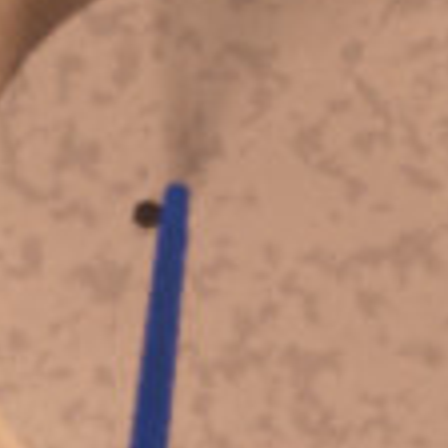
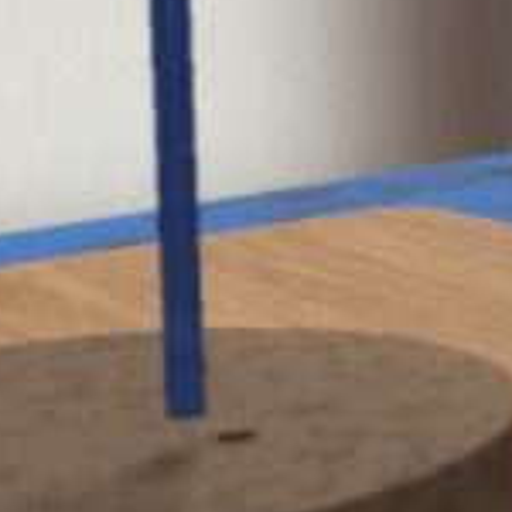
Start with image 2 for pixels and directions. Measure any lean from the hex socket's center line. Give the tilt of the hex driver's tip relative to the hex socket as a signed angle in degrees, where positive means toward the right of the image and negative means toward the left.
-3°
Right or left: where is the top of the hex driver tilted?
right
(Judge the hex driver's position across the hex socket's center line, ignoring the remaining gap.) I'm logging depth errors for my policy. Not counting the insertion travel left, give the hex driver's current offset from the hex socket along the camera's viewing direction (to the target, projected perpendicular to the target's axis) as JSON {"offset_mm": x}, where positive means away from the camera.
{"offset_mm": -4}
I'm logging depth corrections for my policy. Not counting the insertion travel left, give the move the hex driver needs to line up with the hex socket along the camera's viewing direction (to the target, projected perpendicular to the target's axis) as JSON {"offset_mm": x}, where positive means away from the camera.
{"offset_mm": 4}
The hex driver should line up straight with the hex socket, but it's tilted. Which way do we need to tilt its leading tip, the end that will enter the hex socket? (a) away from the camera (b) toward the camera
a
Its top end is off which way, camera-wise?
Away from the camera.
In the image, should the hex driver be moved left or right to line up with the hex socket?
Right
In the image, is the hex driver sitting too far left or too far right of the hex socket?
Left
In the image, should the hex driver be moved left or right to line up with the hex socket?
Right
